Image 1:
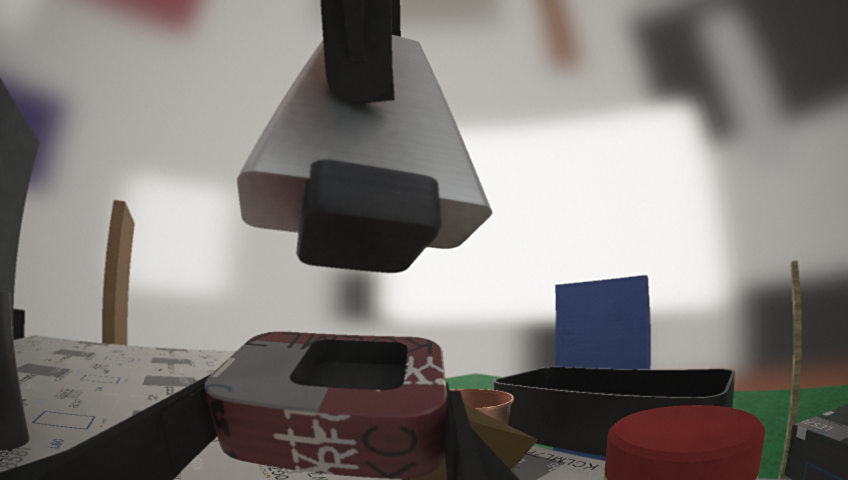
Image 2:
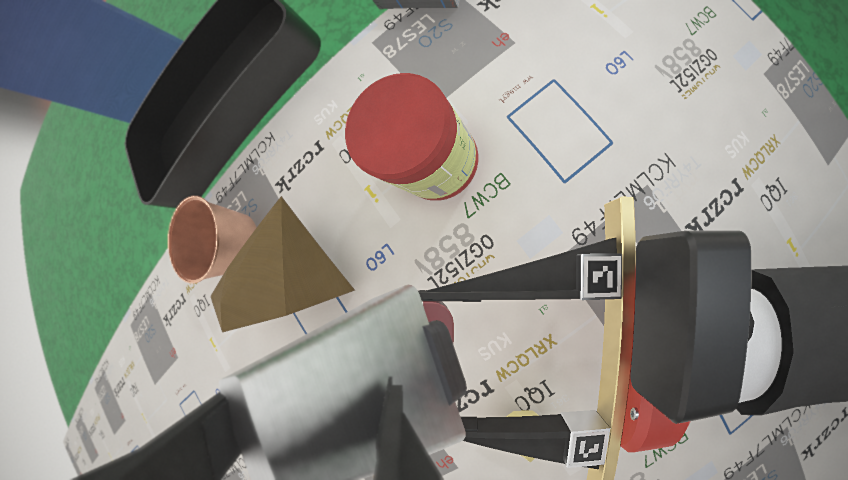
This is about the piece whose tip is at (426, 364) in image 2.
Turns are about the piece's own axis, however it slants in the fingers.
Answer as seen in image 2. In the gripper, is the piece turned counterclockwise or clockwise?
counterclockwise
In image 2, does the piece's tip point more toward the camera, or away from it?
away
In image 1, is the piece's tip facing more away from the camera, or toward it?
toward
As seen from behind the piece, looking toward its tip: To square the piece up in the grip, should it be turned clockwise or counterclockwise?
clockwise
